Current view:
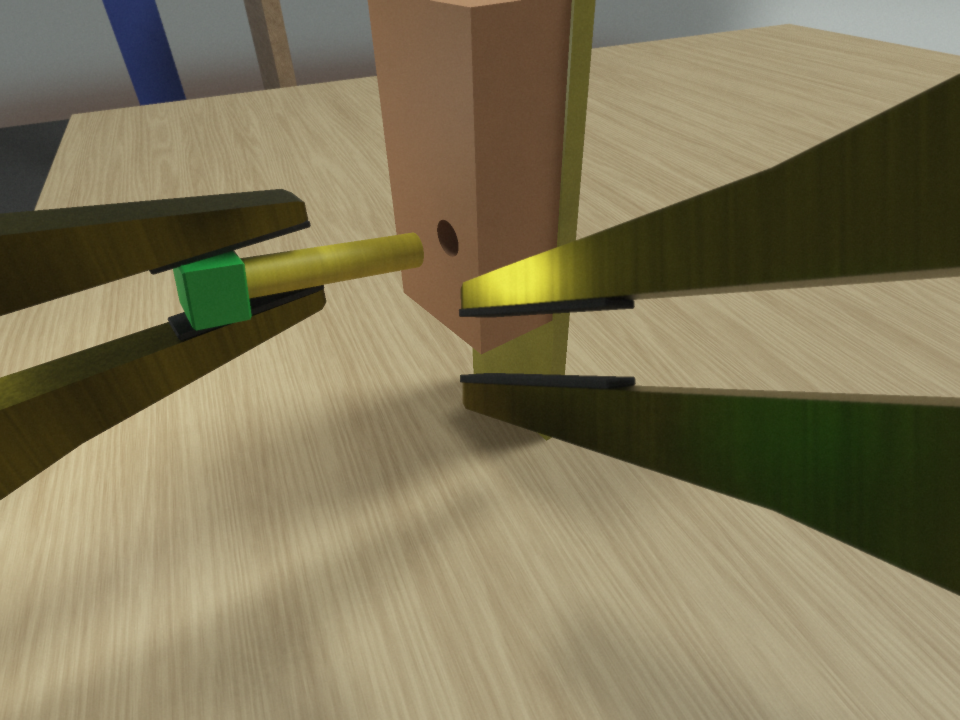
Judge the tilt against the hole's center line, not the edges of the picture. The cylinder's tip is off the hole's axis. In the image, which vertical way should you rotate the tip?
Up
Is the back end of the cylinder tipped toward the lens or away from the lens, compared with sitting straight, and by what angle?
Toward the lens, 2°
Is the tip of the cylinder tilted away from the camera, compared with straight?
Yes
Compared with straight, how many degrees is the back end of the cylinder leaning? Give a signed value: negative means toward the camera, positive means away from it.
-2°
